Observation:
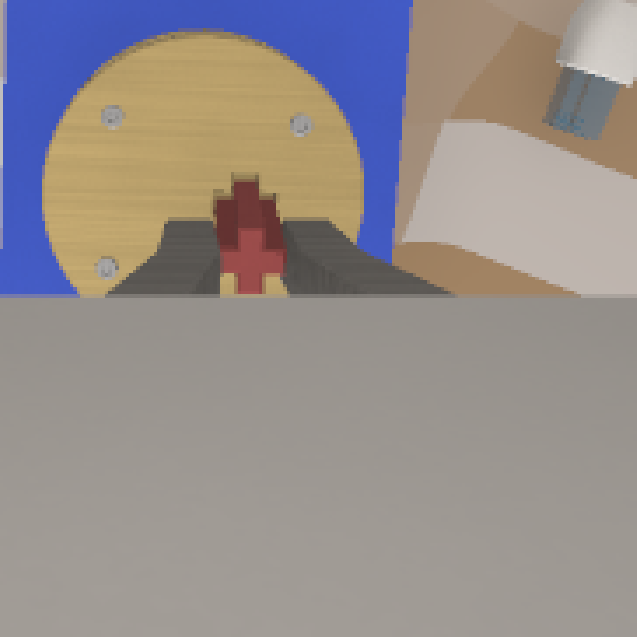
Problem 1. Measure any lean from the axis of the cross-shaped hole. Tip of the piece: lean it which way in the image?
Left
